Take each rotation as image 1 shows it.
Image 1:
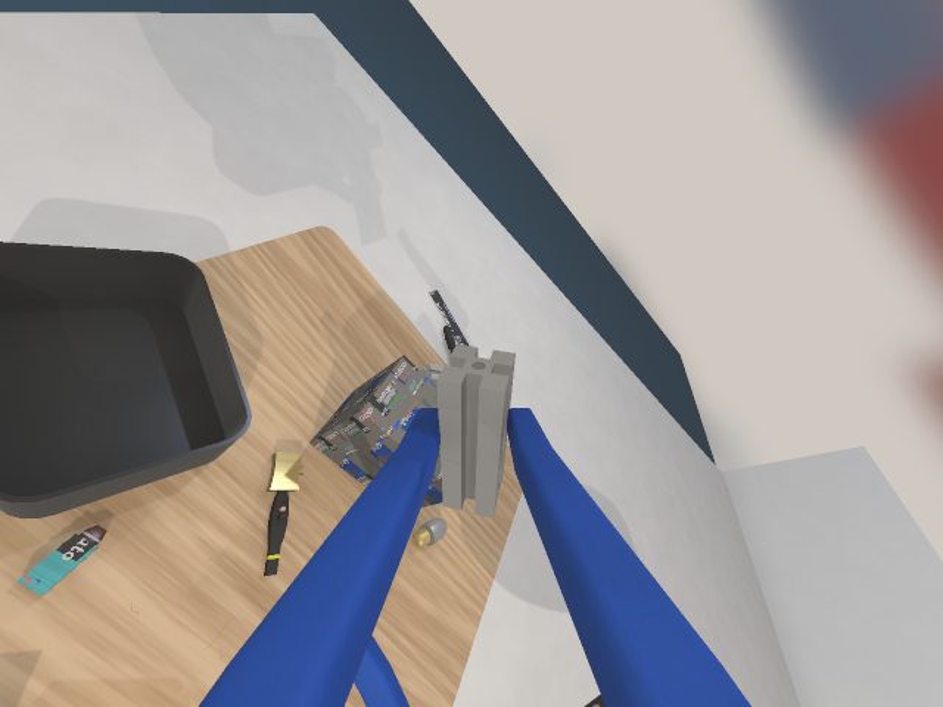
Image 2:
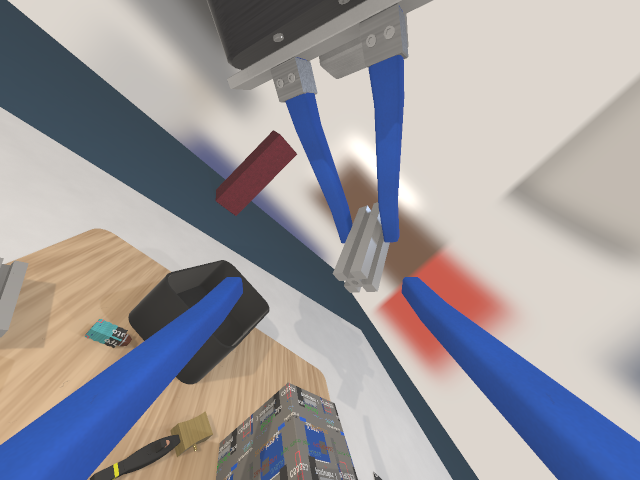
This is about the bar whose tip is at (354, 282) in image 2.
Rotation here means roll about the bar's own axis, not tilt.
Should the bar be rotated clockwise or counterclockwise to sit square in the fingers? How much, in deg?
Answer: Counterclockwise, 14°
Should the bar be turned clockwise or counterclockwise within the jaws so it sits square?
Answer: Counterclockwise
